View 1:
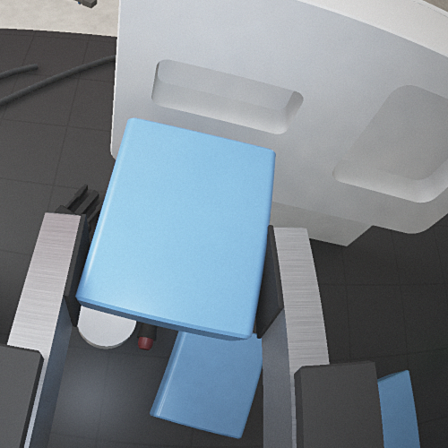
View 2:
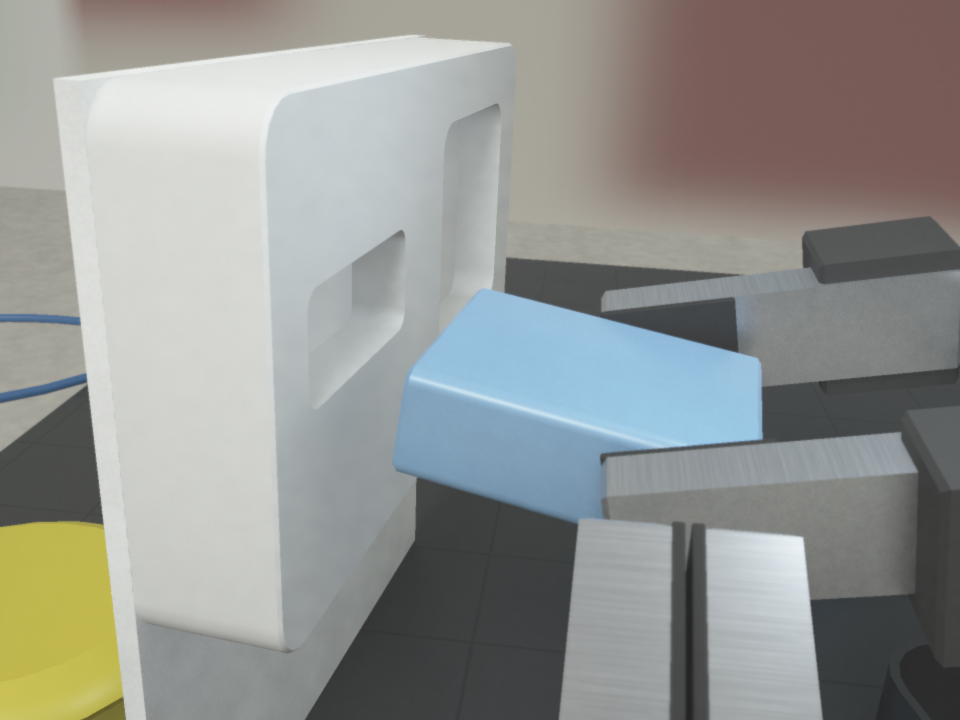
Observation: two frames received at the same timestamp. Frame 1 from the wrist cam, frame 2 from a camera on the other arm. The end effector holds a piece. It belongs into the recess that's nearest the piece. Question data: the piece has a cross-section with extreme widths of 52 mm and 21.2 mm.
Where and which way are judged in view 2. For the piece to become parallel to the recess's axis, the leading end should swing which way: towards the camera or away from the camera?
Away
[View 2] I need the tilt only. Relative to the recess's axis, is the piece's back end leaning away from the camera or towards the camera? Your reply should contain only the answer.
Away
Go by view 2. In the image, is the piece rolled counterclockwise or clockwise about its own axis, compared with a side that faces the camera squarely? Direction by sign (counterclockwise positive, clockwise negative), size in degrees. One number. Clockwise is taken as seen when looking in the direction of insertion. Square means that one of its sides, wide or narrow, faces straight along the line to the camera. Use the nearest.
26
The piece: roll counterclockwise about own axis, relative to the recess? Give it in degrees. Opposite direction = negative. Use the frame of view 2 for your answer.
1
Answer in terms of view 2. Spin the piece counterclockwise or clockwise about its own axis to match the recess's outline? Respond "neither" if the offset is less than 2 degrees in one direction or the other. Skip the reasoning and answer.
neither
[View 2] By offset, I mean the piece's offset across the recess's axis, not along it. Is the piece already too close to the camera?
Yes
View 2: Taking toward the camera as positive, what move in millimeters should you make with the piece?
-3.2 mm
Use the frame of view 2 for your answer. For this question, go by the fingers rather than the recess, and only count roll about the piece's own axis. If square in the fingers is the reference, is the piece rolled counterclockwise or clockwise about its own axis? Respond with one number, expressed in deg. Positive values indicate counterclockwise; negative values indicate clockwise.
-4
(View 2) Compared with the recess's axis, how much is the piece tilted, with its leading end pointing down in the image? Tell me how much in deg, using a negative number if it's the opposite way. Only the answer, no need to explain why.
-7
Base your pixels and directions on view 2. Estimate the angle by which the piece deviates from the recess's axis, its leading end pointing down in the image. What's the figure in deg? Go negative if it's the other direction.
-7
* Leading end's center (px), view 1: (199, 147)
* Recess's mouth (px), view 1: (226, 98)
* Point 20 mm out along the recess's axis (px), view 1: (222, 140)
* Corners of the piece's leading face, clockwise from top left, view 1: (130, 116), (274, 149), (257, 174), (129, 144)
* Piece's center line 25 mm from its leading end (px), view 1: (186, 212)
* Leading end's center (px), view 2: (439, 369)
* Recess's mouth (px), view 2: (362, 311)
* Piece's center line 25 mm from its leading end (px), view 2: (559, 402)
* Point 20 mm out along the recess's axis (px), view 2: (455, 323)
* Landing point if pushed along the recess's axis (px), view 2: (351, 357)
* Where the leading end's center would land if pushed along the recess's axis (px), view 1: (204, 108)
